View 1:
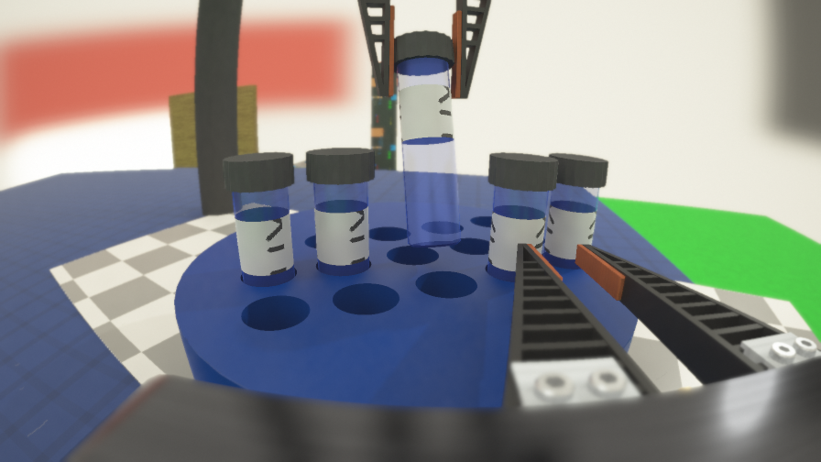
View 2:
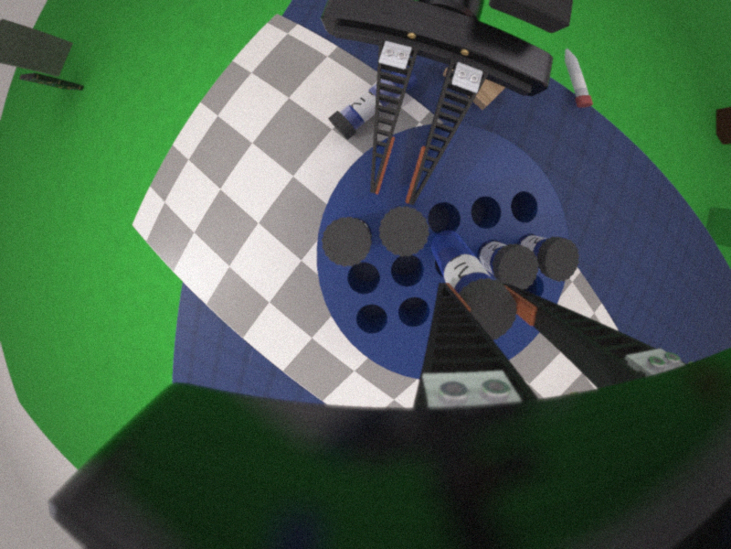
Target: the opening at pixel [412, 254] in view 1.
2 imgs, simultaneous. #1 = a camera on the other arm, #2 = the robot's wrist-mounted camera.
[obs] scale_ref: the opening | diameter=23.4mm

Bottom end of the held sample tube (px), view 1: (434, 244)
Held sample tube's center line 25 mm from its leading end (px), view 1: (430, 182)
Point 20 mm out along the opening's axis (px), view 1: (413, 211)
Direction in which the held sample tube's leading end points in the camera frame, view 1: [0.06, 0.99, 0.09]
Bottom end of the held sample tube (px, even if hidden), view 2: (446, 245)
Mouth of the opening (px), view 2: (450, 263)
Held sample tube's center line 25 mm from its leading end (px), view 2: (455, 260)
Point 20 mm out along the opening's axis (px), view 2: (457, 268)
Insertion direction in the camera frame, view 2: [0.07, -0.22, 0.97]
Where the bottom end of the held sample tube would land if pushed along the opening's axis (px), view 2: (443, 243)
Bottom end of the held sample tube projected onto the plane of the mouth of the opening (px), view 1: (433, 265)
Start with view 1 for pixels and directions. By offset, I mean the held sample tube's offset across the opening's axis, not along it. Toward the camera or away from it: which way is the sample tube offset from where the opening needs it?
Toward
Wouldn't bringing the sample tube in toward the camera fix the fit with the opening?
No
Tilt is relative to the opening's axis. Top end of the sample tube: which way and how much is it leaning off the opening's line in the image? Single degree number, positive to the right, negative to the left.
-5°
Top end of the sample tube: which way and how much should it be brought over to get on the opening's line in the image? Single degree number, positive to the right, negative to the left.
5°
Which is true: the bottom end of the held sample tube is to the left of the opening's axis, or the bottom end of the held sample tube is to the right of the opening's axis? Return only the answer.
Right
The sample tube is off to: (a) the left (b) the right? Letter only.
b
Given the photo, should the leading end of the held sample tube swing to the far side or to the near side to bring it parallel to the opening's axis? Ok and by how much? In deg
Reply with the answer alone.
13° to the far side
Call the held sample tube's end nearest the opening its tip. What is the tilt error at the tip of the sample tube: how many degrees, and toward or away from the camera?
13° toward the camera
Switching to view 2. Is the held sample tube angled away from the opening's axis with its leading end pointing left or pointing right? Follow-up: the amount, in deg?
2° left
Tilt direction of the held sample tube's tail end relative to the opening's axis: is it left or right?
Right
